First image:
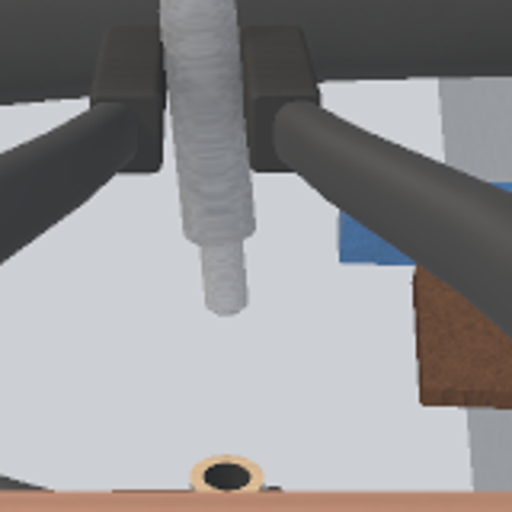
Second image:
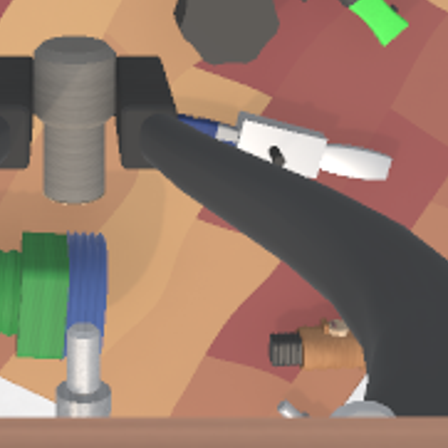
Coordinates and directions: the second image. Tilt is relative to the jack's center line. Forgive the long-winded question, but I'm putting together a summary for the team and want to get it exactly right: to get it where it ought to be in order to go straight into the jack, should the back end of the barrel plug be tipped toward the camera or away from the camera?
Away

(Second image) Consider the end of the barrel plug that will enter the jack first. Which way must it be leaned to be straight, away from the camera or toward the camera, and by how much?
Toward the camera, 5°

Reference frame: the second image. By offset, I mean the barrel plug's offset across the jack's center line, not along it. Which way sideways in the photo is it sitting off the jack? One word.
right

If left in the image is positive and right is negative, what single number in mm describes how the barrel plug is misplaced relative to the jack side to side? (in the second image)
-1.6 mm

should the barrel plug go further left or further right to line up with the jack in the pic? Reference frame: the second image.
further left
